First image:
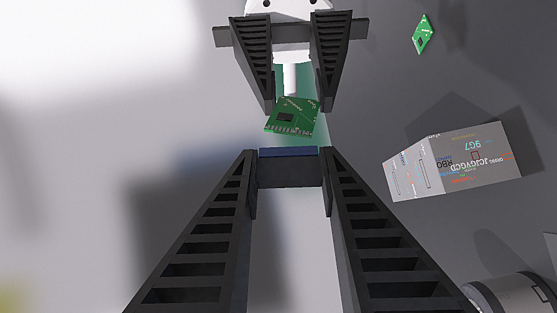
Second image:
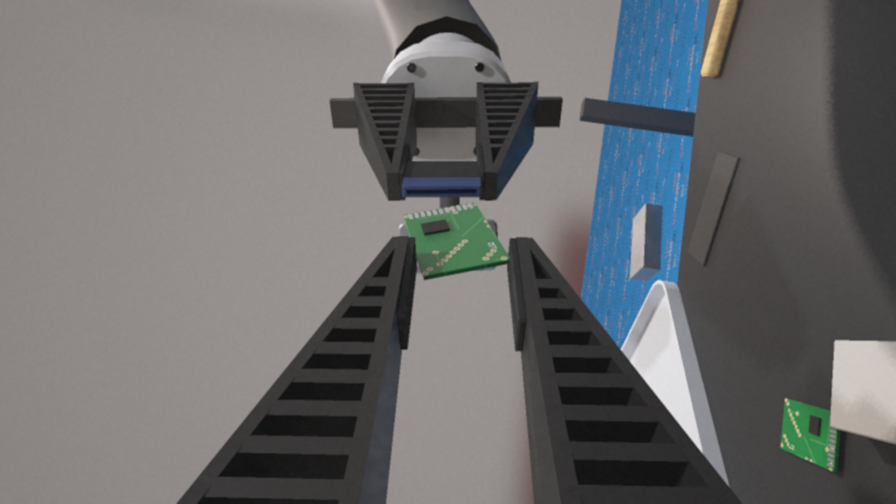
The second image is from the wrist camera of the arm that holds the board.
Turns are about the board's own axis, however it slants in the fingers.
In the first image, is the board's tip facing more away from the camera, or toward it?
Toward

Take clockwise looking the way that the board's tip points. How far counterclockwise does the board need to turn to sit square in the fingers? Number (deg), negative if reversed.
-4
